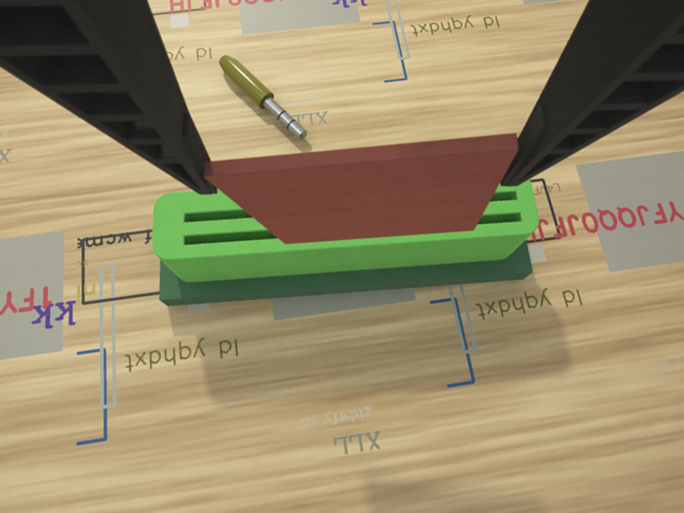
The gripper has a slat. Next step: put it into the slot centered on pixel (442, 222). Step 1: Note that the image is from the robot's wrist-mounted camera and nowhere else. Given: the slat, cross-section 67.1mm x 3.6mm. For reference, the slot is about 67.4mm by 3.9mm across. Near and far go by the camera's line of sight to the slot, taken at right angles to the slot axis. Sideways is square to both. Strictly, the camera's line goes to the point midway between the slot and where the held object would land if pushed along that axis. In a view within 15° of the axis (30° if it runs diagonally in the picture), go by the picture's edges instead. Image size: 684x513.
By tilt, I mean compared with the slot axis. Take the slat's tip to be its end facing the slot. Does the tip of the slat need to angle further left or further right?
Further left
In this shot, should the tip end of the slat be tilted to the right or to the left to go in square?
It should be tilted to the left.
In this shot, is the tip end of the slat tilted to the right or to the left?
It's tilted to the right.
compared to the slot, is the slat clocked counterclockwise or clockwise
clockwise
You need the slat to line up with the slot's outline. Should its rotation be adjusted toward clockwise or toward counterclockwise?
It should be adjusted toward counterclockwise.
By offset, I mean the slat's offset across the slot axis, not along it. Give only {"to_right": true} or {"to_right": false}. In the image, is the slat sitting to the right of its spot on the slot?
{"to_right": false}
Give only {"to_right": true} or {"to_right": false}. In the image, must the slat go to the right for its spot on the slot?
{"to_right": true}
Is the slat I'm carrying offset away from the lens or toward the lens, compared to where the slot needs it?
It's offset toward the lens.
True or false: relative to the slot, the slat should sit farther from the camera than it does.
True
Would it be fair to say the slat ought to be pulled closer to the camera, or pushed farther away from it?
pushed
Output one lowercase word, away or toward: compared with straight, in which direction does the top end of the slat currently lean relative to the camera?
toward
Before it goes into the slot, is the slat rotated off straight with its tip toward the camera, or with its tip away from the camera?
It's rotated with its tip away from the camera.
